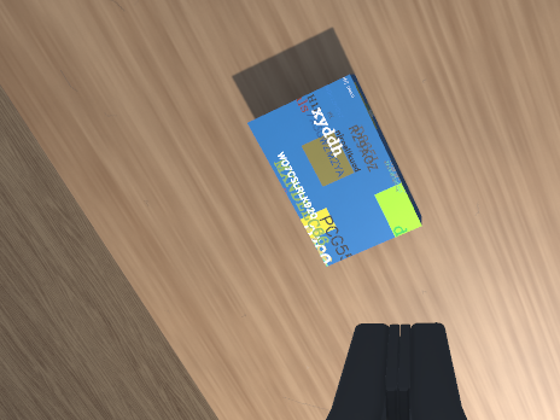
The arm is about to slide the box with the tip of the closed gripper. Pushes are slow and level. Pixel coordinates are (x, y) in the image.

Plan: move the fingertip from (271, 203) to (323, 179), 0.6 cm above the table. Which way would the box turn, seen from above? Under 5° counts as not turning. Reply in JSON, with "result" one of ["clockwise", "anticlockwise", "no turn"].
{"result": "no turn"}
